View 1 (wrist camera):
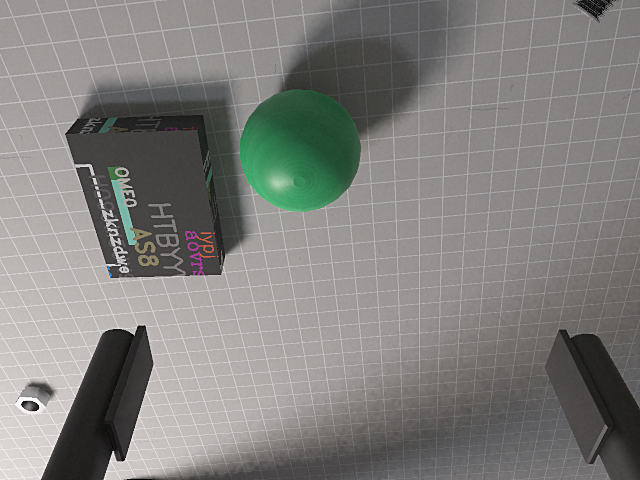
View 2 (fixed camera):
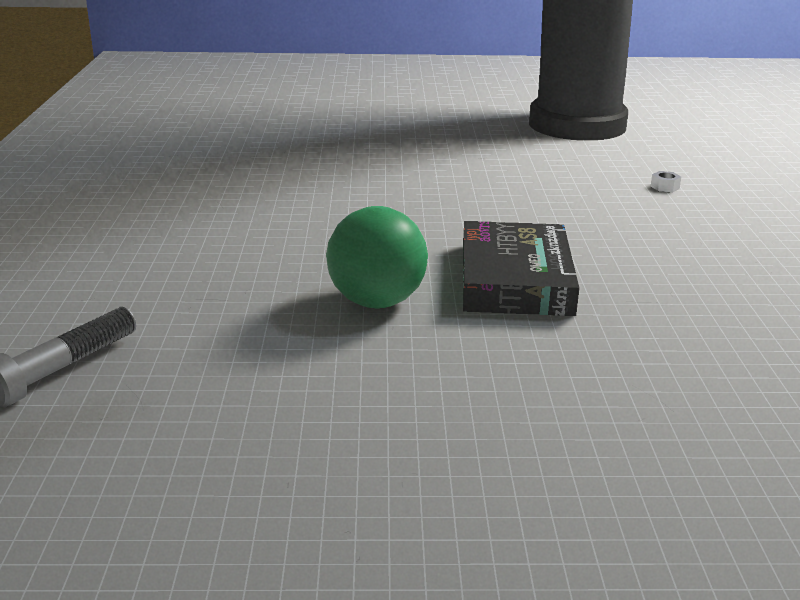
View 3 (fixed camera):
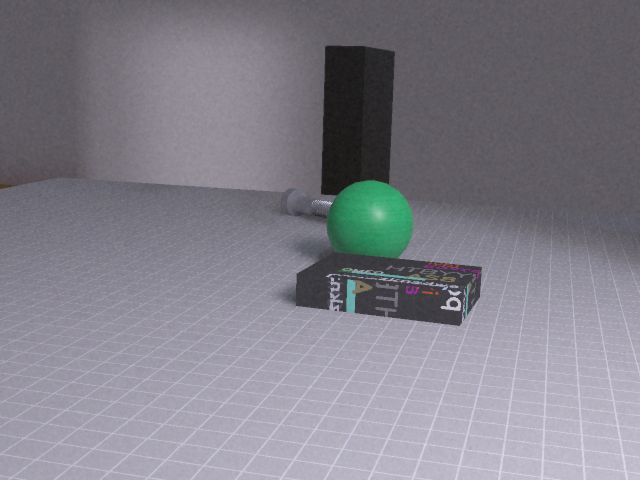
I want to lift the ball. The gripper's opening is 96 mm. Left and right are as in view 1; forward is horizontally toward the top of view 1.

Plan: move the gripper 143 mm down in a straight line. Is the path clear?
Yes
